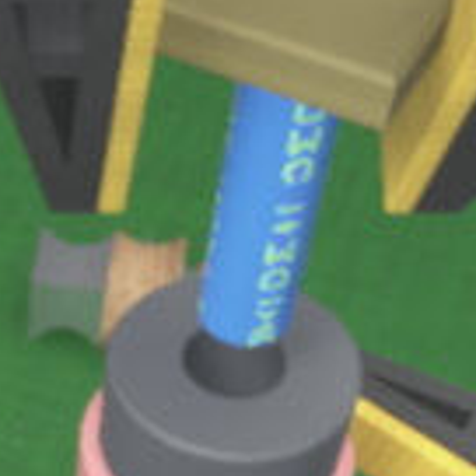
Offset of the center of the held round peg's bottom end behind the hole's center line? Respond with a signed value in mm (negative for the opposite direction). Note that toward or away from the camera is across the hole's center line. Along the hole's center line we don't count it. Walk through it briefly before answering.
Tip at (244, 316), hole at (234, 359)
Gap along the axis ≈ 5.6 mm
Pushed straight in, it lands at (234, 362)
Its miss has a component of 2.3 px toward the viewer
Scale that way ≈ 8.21 px/mm
Offset = 2.3 / 8.21 = 0.3 mm
=> -0.3
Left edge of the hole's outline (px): (182, 350)
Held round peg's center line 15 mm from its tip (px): (272, 179)
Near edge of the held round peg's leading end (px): (238, 344)
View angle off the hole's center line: 44 degrees
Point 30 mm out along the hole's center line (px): (294, 75)
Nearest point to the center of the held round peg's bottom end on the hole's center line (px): (243, 314)
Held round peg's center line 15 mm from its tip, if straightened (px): (273, 179)
